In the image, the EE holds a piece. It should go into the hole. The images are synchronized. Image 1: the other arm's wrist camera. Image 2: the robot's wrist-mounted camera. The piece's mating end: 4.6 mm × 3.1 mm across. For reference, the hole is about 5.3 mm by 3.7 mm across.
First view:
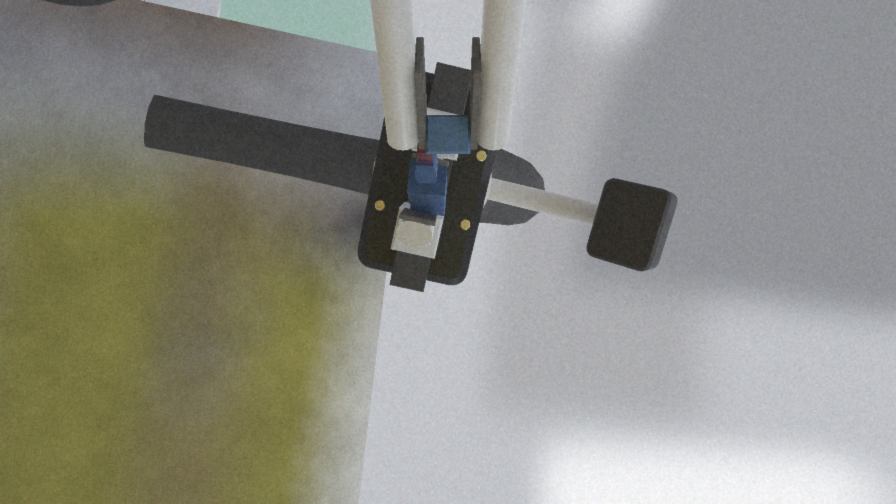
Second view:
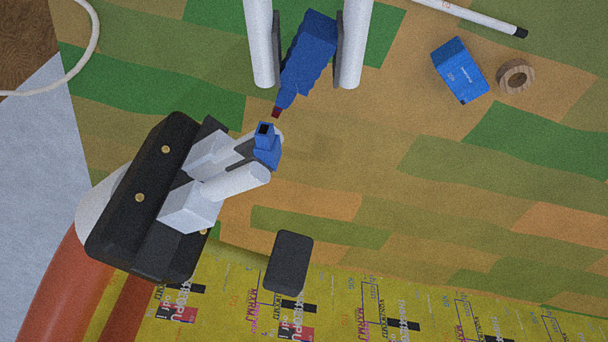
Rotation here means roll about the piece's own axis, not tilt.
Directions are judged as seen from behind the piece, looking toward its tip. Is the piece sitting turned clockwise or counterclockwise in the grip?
clockwise
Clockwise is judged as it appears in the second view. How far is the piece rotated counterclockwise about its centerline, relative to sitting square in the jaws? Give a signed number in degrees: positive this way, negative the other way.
-10
